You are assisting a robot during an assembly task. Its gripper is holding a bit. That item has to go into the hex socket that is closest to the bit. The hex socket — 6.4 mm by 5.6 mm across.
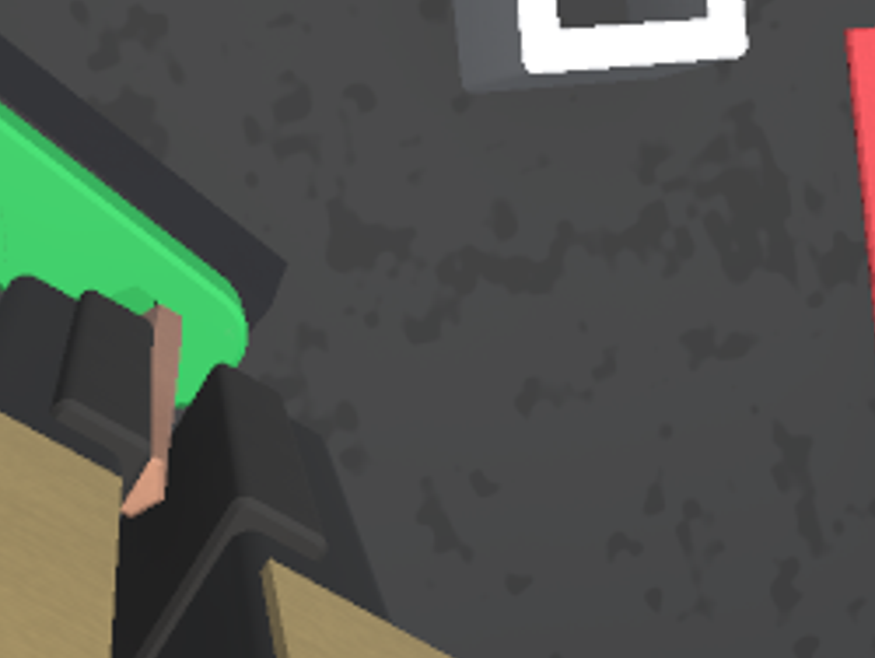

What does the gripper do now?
Tilt the bit's tail end 3° to the right and 6° further from the camera, pivoting on its tip. Roll it 9° clockwise, as seen from its tail end. Shift the bit 3.2 mm to the left. Then slide it straight in.
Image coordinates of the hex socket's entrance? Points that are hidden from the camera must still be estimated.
[132, 310]
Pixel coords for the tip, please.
[160, 327]
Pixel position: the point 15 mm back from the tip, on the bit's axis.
[154, 355]
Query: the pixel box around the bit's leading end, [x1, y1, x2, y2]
[138, 304, 181, 350]
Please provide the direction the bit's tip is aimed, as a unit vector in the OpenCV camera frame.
[0.06, -0.16, 0.99]
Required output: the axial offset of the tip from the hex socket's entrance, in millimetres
6.4 mm
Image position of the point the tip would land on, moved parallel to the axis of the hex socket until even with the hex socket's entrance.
[159, 311]
